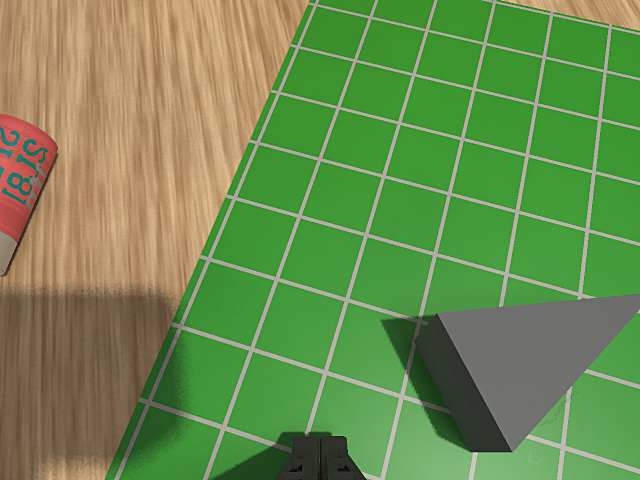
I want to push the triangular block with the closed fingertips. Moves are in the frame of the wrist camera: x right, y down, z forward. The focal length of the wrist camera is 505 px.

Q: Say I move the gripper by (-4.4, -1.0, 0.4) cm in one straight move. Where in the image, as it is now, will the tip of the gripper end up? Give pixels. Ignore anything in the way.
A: (171, 412)

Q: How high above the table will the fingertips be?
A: 0.9 cm

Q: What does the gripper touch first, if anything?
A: Nothing
